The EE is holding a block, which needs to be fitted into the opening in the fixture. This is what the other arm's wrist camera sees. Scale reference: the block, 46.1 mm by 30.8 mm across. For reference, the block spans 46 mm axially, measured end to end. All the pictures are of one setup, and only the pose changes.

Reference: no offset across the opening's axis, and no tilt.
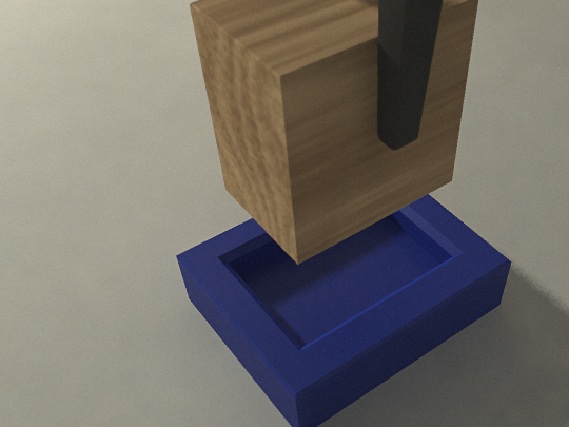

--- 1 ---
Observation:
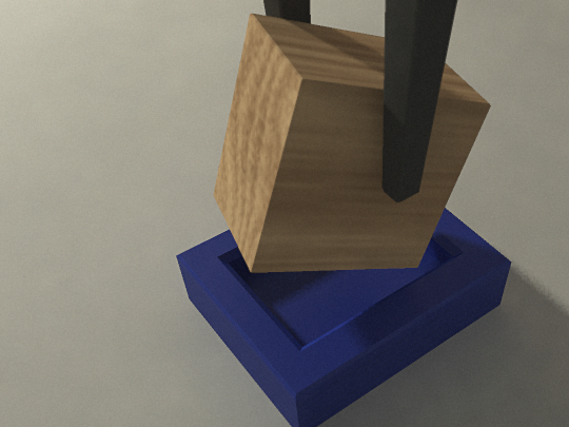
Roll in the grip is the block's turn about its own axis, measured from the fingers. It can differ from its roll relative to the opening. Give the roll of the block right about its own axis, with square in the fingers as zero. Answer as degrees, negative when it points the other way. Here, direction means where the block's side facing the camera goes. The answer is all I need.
-14
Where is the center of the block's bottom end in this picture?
(316, 233)
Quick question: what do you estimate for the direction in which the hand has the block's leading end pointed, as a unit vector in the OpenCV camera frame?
[-0.31, 0.74, 0.60]

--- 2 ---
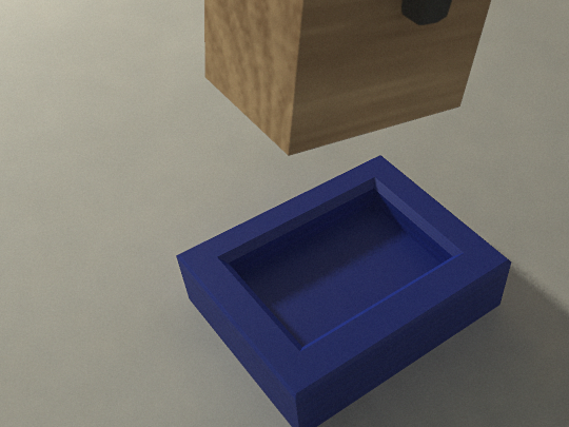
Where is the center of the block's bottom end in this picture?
(336, 93)
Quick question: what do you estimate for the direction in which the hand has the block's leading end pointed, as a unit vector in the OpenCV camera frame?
[-0.17, 0.68, 0.71]

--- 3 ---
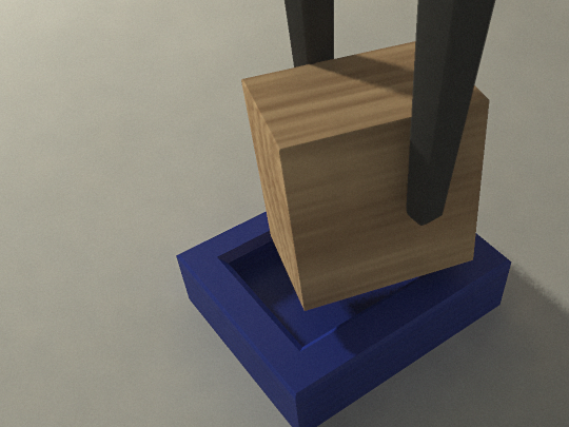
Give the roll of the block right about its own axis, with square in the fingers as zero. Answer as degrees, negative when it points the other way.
-17
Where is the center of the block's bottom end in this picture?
(369, 248)
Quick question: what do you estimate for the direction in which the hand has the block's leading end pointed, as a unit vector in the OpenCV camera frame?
[0.03, 0.67, 0.74]

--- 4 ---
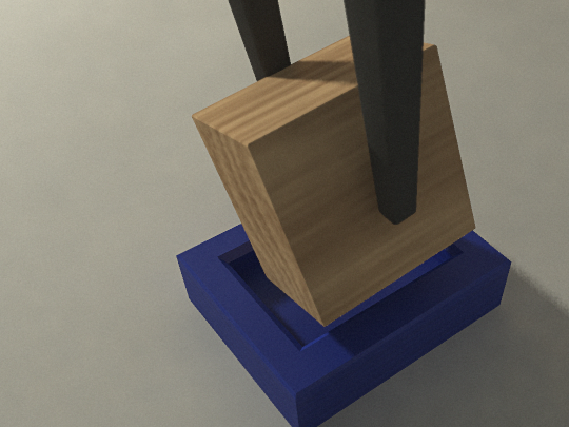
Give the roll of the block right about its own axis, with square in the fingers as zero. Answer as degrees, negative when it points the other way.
-2
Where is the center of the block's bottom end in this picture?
(369, 254)
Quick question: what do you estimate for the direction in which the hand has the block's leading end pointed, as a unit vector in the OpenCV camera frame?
[0.27, 0.75, 0.61]

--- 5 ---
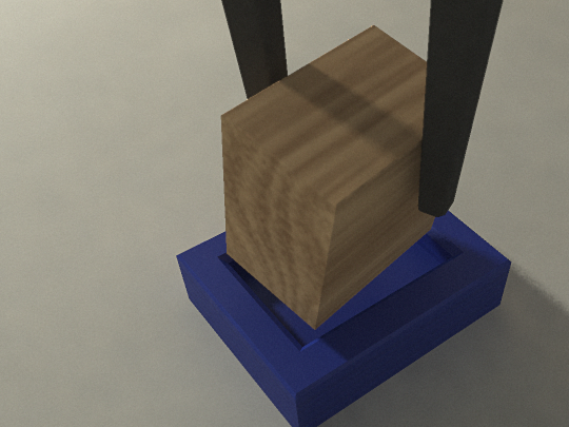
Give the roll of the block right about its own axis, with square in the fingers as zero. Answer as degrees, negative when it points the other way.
-13
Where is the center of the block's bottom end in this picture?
(332, 241)
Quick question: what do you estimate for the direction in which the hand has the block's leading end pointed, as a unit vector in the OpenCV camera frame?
[-0.16, 0.51, 0.84]

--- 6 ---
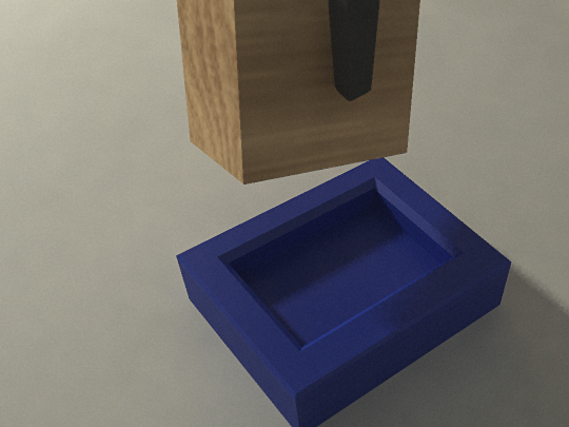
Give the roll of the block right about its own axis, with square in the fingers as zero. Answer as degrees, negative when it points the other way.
-7
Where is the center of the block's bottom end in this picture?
(299, 148)
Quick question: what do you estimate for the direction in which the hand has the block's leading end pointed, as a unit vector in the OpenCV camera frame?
[-0.06, 0.83, 0.55]

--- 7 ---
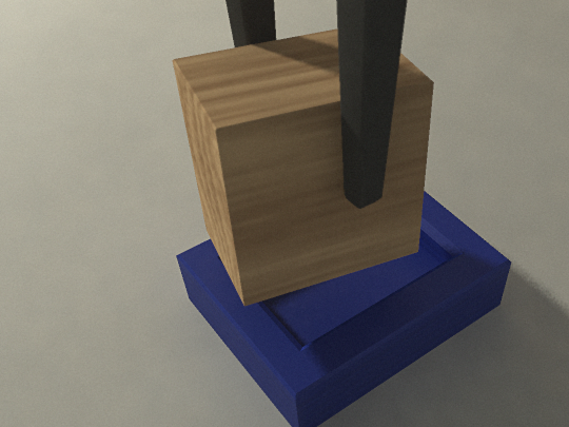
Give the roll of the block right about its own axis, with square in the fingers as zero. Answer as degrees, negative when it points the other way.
-12
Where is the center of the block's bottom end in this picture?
(311, 241)
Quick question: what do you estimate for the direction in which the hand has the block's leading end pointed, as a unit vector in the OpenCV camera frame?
[-0.02, 0.69, 0.72]
